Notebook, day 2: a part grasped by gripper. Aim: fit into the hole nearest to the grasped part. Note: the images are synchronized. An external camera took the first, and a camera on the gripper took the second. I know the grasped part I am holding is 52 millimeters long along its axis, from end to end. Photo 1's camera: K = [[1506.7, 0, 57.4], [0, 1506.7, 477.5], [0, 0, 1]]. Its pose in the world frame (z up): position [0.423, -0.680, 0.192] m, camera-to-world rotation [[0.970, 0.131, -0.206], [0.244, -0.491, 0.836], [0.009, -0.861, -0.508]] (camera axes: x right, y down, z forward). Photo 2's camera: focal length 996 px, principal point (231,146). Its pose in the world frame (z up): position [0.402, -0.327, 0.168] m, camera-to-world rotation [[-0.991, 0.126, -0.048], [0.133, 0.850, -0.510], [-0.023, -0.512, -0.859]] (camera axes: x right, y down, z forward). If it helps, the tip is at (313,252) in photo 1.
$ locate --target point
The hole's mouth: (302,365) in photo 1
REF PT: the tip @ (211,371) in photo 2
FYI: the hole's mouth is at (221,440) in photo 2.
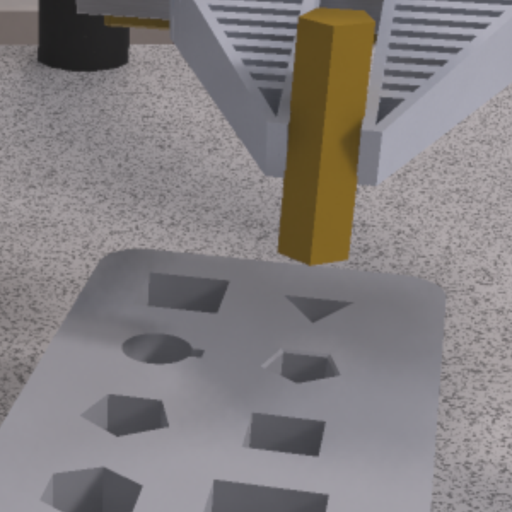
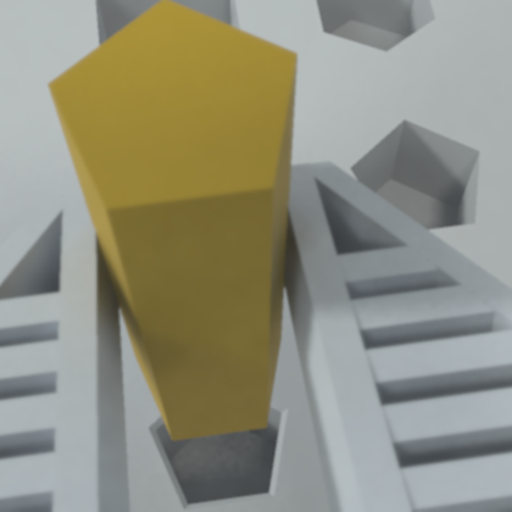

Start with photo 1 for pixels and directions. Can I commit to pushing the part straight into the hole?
Yes. It's lined up and straight, so slide it straight in.
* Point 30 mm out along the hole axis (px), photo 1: (314,244)
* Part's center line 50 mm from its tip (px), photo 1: (336,24)
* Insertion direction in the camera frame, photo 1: [-0.01, 0.86, 0.51]
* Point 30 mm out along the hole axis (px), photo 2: (212,366)
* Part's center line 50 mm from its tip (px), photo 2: (179,117)
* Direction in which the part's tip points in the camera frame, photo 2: [0.02, 0.51, 0.86]
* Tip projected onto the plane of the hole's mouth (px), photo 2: (220,439)
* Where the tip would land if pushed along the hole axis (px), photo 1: (302,365)

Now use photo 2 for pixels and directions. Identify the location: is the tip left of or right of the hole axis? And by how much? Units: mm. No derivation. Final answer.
Left, 0.1 mm

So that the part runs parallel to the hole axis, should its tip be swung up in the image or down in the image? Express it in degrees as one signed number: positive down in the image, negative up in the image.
0.0
